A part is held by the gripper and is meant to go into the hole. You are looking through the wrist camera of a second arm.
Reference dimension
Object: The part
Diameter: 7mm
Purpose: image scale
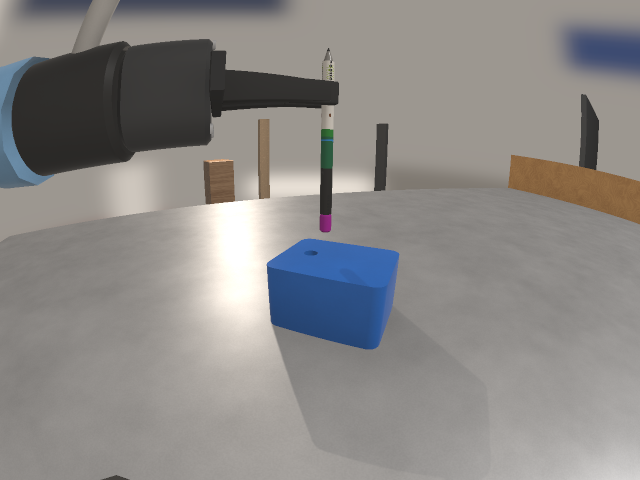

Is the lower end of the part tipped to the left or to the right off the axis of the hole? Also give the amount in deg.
0°

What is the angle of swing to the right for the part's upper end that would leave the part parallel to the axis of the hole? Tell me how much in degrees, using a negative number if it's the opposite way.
0
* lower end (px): (325, 231)
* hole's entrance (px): (310, 253)
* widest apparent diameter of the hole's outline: 14 px
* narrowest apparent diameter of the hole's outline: 5 px
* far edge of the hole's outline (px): (311, 250)
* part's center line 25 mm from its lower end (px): (326, 190)
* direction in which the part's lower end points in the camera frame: [-0.02, 0.95, 0.31]
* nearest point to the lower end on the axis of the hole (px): (311, 232)
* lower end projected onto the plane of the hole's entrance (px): (324, 251)
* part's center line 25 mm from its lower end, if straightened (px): (326, 190)
